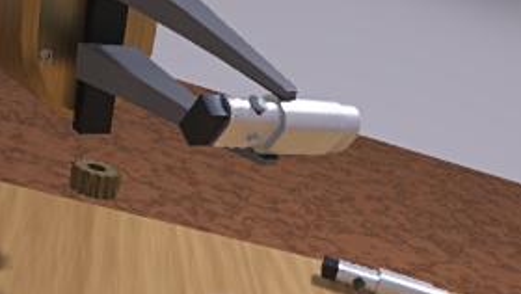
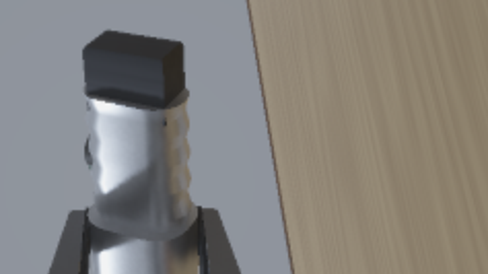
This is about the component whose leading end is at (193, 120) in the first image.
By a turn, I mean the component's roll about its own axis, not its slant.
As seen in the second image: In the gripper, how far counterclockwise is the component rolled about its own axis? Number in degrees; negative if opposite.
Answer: -28

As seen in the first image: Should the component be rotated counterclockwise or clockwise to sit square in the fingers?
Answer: Counterclockwise

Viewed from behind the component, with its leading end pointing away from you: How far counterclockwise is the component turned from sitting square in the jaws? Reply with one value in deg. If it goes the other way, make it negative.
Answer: 28
